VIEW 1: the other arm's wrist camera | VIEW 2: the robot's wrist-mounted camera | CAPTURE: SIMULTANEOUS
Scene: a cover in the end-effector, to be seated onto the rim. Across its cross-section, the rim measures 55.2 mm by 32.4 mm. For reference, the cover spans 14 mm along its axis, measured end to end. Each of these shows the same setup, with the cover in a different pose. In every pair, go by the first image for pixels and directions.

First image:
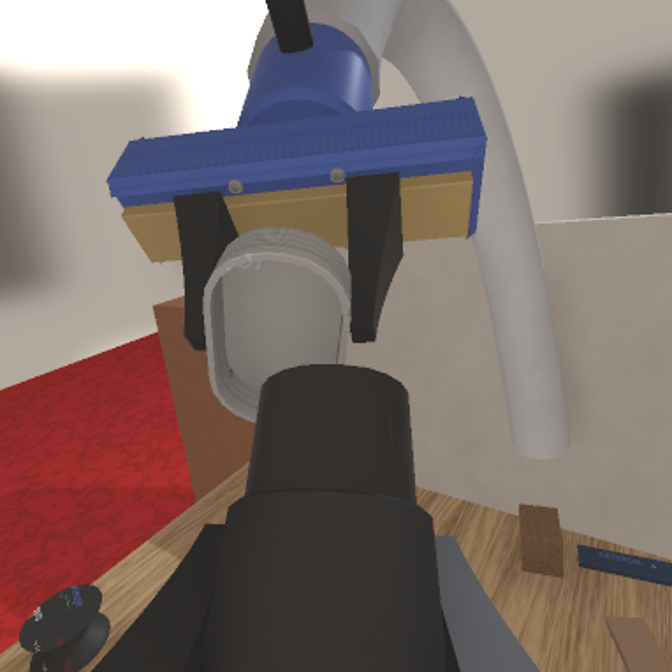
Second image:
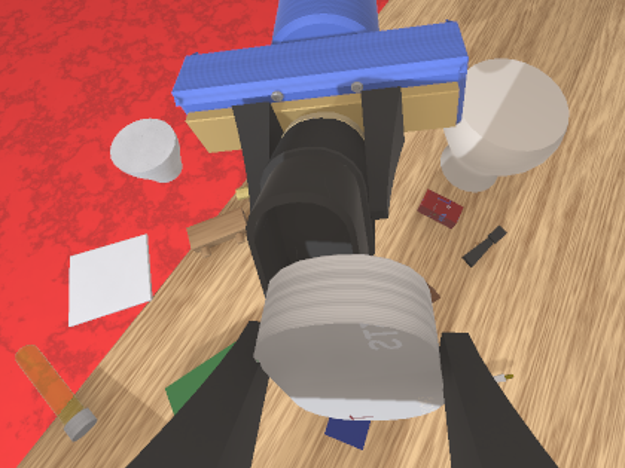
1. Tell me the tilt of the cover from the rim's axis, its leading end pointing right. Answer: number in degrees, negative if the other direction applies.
-2
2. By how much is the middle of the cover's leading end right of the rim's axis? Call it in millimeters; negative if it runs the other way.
-16.2
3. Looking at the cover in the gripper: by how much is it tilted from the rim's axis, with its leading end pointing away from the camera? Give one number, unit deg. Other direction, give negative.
-16
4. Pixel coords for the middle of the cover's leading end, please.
(275, 352)
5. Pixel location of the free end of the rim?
(333, 423)

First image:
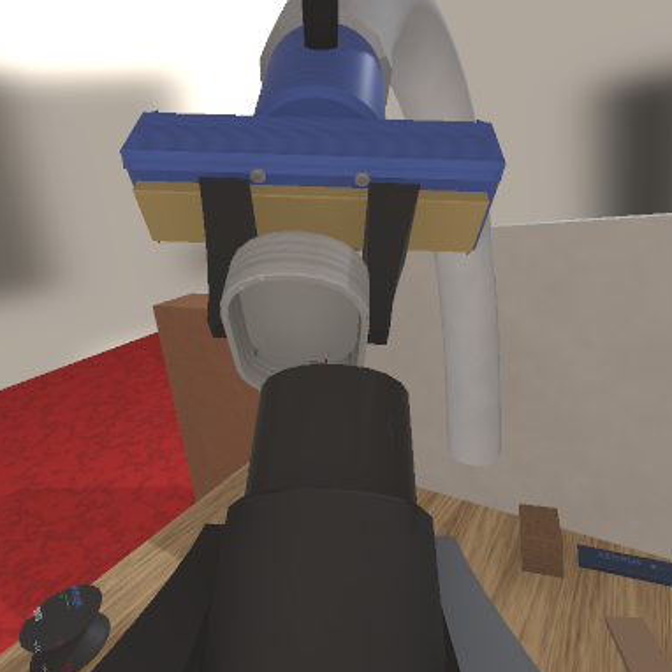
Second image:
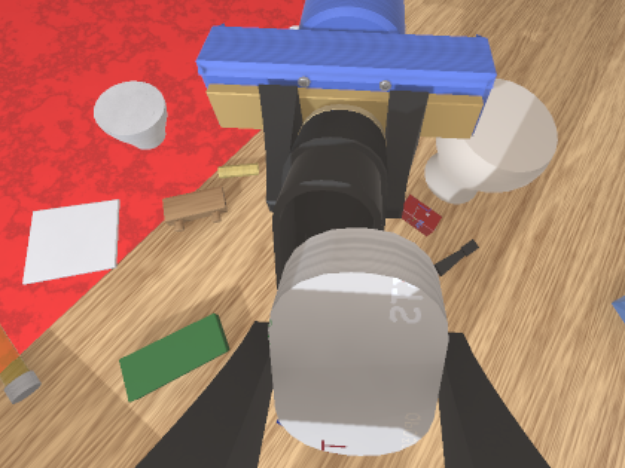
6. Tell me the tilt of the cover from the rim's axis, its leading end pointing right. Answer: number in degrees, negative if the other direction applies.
0
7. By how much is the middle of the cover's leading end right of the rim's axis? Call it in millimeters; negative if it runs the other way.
-10.6
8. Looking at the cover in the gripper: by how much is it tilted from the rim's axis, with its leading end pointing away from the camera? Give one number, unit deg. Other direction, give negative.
0
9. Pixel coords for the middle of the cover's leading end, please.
(297, 348)
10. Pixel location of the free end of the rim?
(333, 423)
